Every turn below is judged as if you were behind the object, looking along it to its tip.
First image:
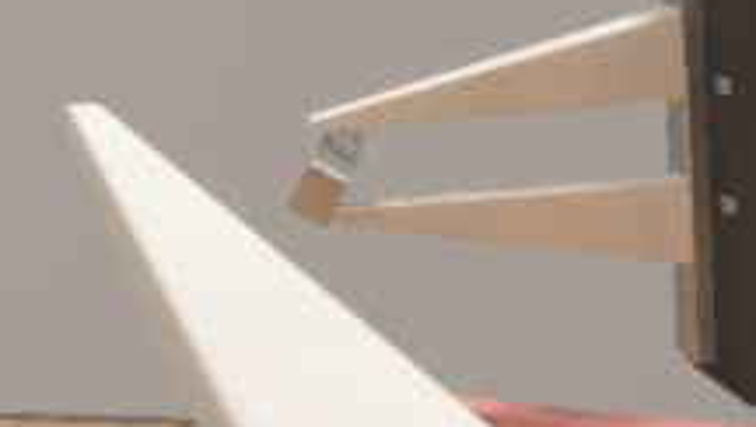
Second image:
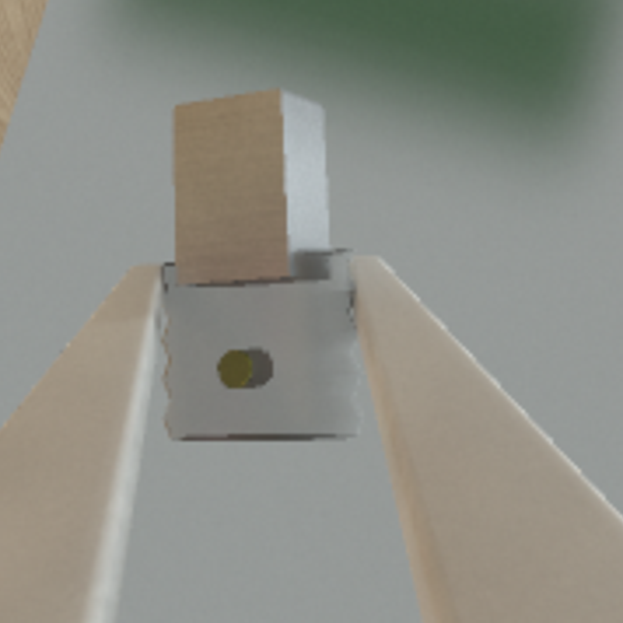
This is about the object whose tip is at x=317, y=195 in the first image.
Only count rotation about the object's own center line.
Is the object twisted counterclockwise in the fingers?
yes
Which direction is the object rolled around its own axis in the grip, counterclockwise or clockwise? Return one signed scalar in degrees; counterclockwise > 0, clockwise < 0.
+29
